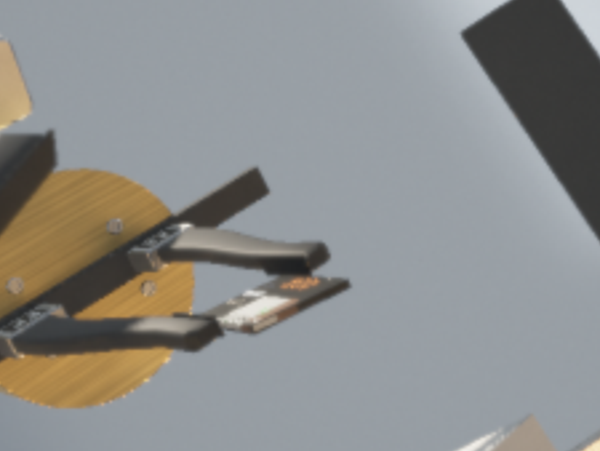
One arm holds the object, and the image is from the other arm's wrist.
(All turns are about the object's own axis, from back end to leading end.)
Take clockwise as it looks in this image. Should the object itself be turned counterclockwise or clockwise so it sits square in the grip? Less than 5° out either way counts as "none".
Counterclockwise
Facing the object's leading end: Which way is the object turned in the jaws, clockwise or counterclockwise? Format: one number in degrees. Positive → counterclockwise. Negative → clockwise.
-8.3
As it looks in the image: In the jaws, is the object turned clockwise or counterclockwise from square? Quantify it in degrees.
8.3° clockwise
